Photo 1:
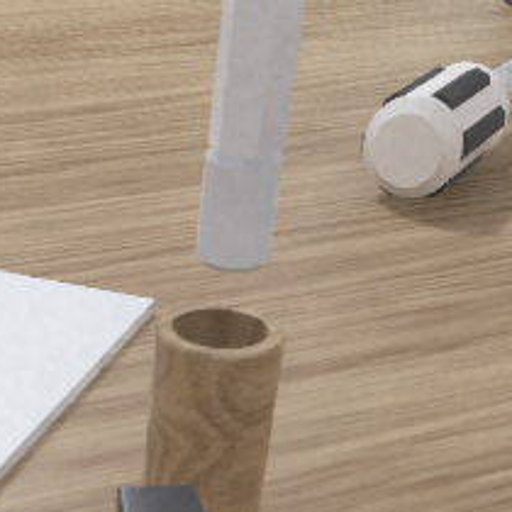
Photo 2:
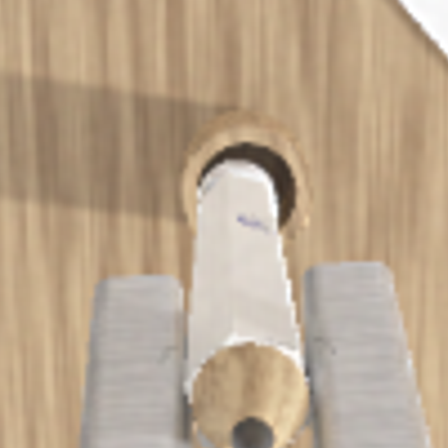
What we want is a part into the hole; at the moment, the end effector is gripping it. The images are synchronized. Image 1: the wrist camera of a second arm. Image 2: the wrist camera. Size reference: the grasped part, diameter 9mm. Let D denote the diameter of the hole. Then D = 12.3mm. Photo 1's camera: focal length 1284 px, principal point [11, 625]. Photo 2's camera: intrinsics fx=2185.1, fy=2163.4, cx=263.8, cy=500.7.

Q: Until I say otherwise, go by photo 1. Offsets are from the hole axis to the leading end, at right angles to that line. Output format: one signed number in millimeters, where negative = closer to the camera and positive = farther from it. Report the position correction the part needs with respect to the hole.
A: 1.3
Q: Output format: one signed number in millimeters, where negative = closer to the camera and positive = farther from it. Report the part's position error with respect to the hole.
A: -1.3
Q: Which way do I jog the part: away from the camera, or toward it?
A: away
